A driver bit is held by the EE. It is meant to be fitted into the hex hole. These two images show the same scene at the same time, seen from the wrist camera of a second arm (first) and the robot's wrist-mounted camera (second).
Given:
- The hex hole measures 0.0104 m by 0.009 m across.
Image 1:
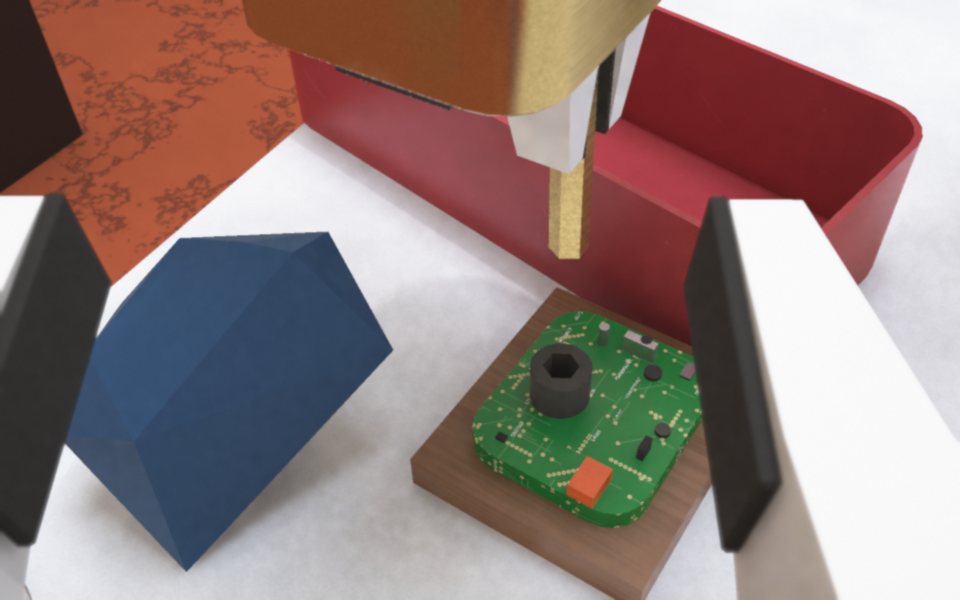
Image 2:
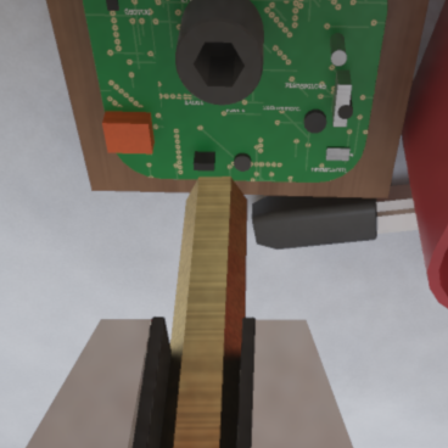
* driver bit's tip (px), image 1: [568, 248]
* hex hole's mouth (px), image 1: [561, 365]
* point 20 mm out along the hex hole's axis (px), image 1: [564, 317]
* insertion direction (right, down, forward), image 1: [0.02, 0.69, 0.72]
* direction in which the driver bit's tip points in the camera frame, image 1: [0.04, 0.72, 0.70]
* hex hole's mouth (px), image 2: [219, 65]
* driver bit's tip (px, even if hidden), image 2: [217, 197]
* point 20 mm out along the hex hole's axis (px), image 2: [213, 122]
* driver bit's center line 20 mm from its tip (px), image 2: [211, 284]
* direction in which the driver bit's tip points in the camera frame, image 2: [-0.01, -0.80, 0.60]
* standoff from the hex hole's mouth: 42.5 mm
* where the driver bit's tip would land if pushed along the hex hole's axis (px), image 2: [228, 59]
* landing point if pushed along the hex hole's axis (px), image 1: [561, 359]

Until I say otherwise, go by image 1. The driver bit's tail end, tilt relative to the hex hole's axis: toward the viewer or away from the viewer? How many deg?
2° away

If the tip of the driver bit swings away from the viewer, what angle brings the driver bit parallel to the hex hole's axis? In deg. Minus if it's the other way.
2

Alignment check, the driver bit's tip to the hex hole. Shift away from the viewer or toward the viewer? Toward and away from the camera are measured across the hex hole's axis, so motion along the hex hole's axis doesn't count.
toward
